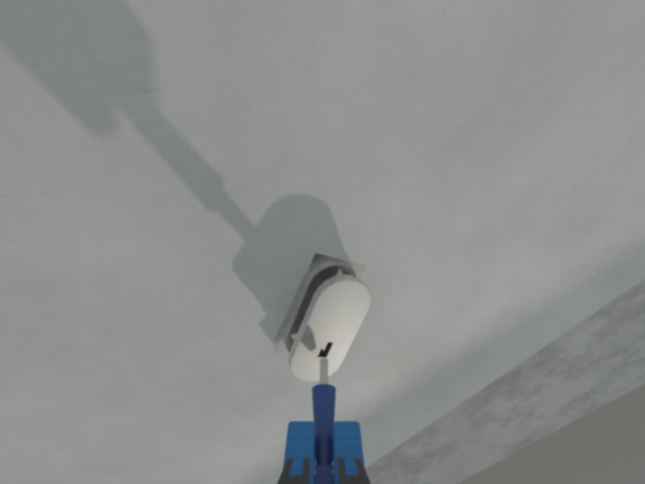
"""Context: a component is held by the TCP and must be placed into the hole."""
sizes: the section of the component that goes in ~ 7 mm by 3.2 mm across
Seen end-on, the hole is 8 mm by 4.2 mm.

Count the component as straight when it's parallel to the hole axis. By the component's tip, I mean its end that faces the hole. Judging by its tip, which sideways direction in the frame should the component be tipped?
Left
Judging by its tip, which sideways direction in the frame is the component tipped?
Right
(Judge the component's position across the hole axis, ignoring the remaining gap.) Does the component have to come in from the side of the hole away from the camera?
Yes
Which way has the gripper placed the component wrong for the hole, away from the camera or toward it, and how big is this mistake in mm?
Away from the camera, 2.5 mm.
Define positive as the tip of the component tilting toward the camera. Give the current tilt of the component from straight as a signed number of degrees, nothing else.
4
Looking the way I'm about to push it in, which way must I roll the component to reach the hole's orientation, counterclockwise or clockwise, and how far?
Clockwise, 23°.
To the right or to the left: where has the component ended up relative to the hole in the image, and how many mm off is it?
To the left, 2.4 mm
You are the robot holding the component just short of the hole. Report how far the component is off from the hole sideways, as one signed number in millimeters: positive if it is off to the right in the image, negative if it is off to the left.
-2.4 mm
